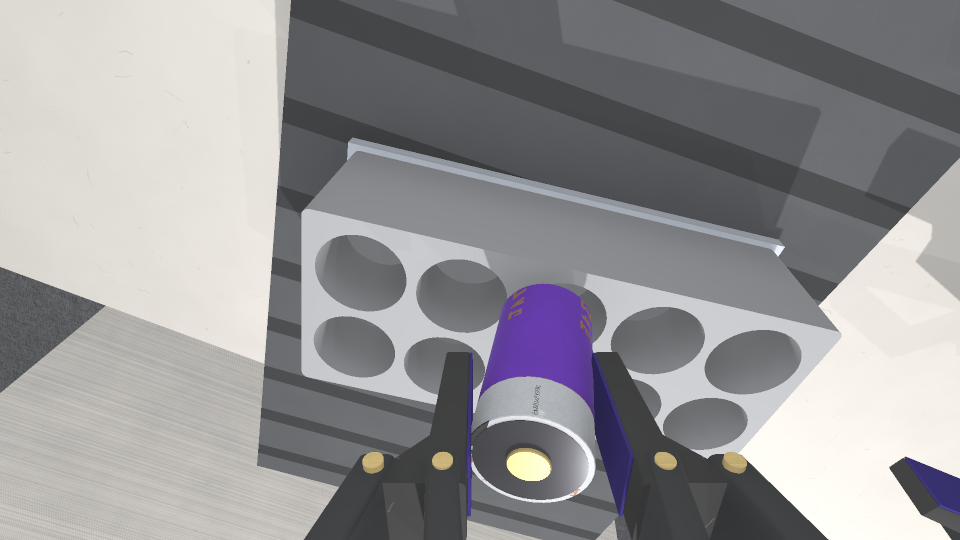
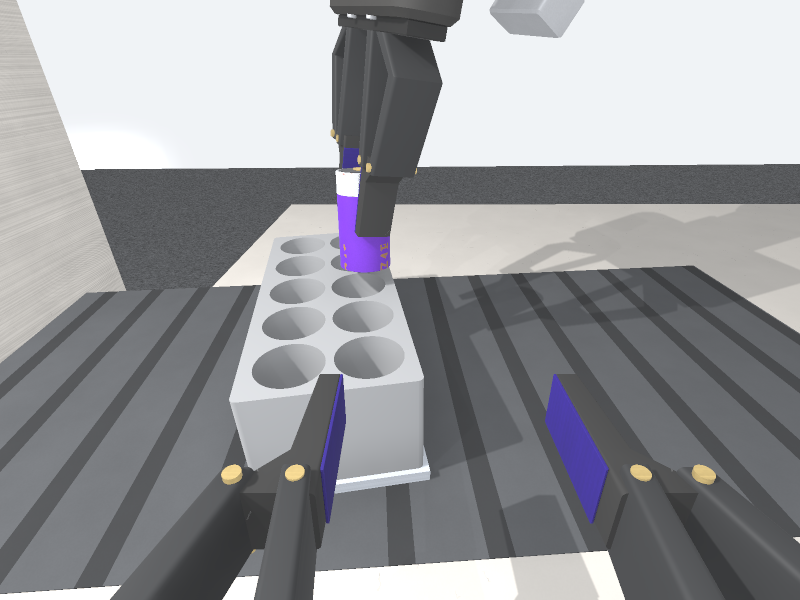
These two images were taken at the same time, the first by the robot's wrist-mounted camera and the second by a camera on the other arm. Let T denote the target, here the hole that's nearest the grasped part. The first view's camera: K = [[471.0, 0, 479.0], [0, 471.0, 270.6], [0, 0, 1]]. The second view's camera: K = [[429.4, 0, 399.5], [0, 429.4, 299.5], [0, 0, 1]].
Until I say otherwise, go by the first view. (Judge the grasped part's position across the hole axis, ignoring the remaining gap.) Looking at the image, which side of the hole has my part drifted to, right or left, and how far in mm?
Left, 6 mm
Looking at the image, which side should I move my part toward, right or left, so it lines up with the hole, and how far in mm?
Right, 6 mm
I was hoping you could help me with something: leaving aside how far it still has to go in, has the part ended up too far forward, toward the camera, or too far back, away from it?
forward
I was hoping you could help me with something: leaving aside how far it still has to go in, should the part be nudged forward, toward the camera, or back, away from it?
back
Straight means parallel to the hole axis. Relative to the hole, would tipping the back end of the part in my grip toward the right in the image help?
Yes
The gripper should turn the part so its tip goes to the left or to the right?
So the tip goes to the left.
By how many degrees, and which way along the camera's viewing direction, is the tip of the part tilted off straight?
4° away from the camera
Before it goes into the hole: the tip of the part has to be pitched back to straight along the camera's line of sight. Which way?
Toward the lens
